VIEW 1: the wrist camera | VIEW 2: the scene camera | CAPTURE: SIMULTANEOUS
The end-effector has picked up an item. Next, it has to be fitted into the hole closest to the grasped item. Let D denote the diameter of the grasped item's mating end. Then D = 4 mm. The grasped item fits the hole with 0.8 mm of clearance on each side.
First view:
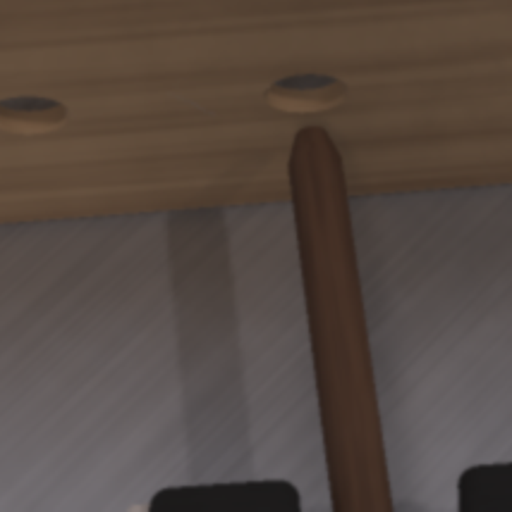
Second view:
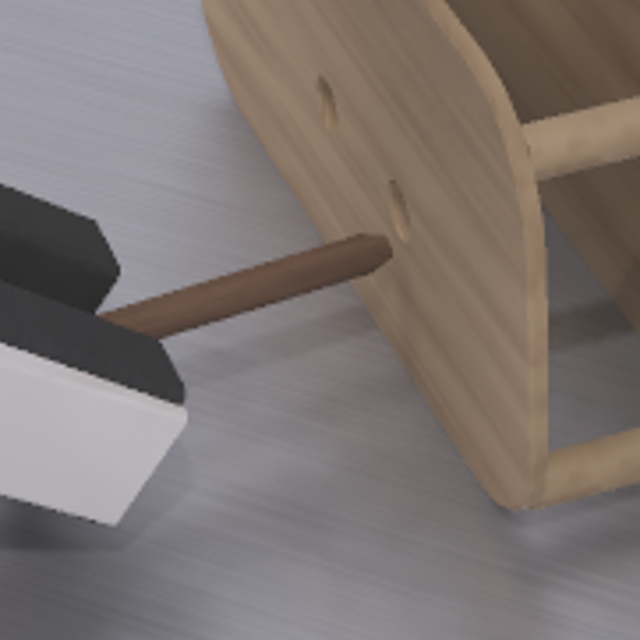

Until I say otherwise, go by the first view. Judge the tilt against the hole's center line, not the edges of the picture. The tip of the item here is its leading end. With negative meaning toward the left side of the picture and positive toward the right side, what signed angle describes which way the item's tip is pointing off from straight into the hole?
-4.6°

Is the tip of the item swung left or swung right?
It's swung left.

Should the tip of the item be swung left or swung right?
It should be swung right.

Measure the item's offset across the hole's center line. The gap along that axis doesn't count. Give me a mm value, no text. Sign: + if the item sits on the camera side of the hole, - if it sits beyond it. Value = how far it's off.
-4
